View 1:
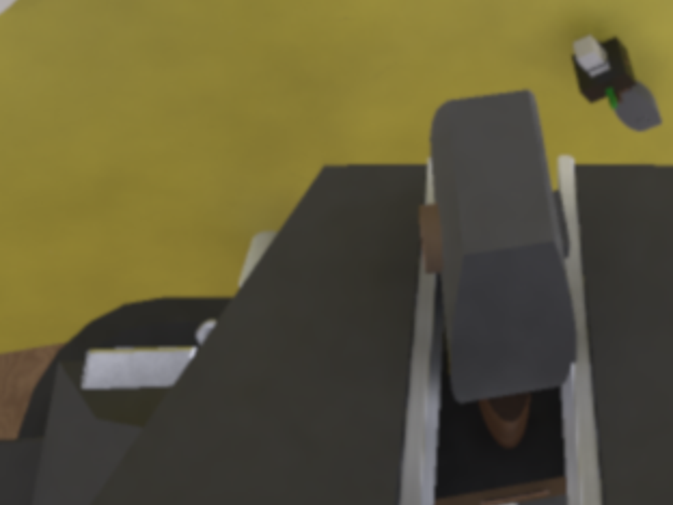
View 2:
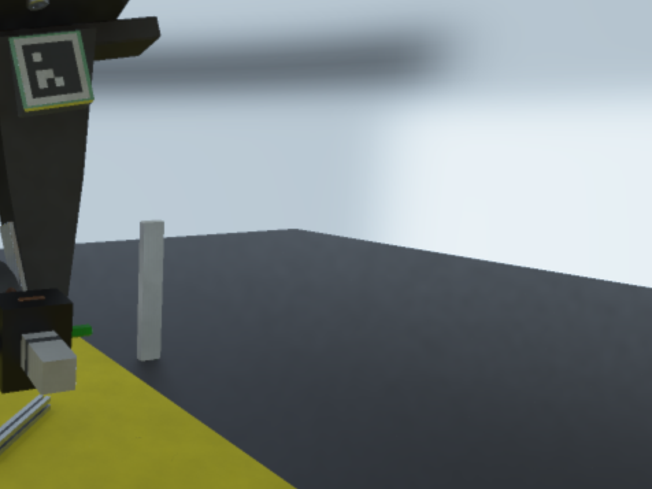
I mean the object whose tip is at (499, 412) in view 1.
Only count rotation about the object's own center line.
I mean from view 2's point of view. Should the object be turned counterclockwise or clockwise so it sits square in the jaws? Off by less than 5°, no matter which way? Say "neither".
counterclockwise
